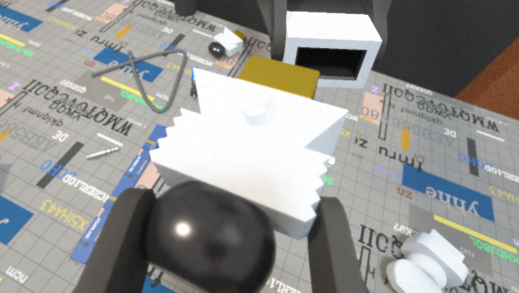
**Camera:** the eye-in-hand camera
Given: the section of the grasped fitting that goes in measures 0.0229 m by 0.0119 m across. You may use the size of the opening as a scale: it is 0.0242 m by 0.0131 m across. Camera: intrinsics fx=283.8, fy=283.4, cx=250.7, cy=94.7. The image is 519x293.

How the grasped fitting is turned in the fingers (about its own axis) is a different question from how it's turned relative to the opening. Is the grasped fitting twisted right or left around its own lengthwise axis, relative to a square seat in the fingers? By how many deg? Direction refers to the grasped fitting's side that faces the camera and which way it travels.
3° left

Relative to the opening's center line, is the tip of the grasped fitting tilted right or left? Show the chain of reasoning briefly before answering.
Tip at (284, 75)
50 mm back along its center line: (217, 218)
If it were straight, that would be at (296, 226)
The difference has a component of 79.3 px left
At about 4.4 px/mm, that's 79.3 / 4.4 = 18.0 mm
Its back end leans asin(18.0 / 50) = 21° that way, so its tip points right
Final answer: Right

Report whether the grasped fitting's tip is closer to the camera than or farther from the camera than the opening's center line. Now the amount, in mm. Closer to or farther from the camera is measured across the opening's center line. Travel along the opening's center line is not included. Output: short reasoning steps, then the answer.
Tip at (284, 75), opening at (328, 64)
Gap along the axis ≈ 15.5 mm
Pushed straight in, it lands at (282, 49)
Its miss has a component of 24.1 px closer to the camera
Scale that way ≈ 2.1 px/mm
Offset = 24.1 / 2.1 = 11.5 mm
Final answer: 11.5 mm closer

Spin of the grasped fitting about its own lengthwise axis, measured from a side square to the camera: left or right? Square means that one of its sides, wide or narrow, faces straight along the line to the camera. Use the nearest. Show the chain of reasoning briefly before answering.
Across its tip, its midline runs from (254, 67) to (316, 83)
Square to the camera, that would run from (254, 61) to (313, 88)
So it's rolled about 14° left
Final answer: Left

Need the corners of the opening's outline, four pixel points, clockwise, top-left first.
(299, 49), (364, 52), (354, 78), (295, 76)

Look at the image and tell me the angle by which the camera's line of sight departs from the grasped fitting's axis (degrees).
47

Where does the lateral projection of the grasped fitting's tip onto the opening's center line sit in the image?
(335, 91)
